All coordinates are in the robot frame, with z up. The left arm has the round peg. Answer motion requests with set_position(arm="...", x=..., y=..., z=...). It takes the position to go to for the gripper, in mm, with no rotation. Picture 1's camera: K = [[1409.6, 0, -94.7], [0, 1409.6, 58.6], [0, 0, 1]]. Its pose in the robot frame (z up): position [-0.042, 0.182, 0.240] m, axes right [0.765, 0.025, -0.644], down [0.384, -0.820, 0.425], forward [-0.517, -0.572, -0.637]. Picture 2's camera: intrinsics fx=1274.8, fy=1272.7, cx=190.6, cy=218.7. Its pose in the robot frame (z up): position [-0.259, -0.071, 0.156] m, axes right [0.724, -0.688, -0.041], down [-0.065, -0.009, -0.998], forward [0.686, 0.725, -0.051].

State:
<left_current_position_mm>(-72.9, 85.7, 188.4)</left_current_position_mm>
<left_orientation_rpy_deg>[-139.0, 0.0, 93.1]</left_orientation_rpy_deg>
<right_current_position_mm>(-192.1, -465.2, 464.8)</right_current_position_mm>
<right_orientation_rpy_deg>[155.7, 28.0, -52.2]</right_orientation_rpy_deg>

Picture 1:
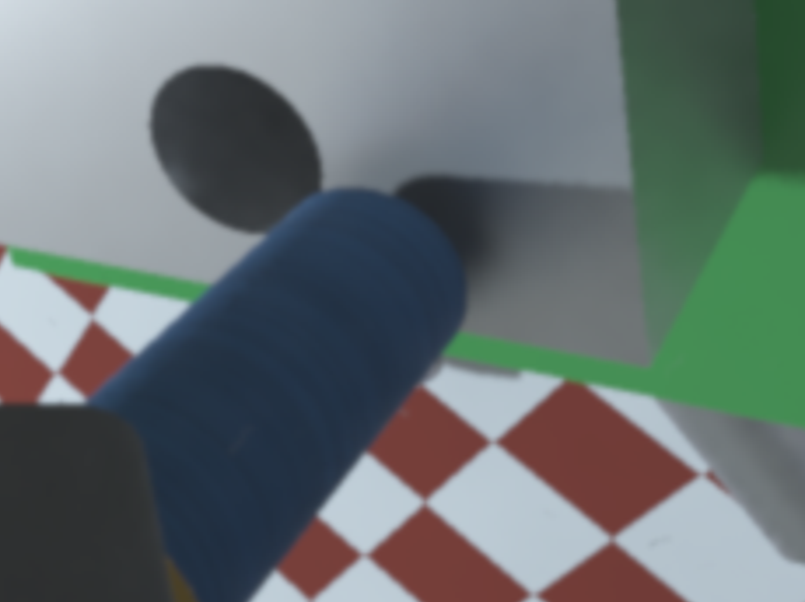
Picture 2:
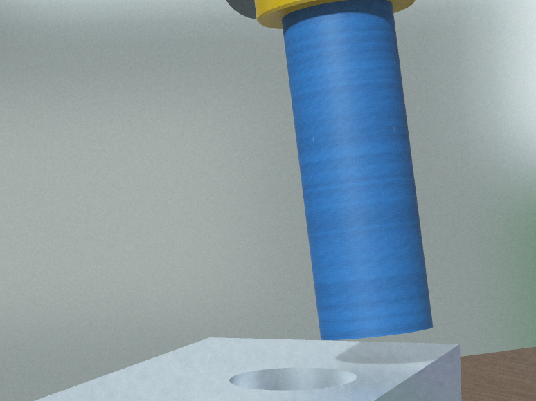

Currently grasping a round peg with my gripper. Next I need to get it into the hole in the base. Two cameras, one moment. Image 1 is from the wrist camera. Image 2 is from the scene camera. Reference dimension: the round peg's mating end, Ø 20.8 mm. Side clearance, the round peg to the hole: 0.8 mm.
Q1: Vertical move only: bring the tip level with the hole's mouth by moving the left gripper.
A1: set_position(arm="left", x=-72.9, y=85.7, z=182.7)
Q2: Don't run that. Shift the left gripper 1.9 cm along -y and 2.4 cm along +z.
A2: set_position(arm="left", x=-72.9, y=66.7, z=212.4)
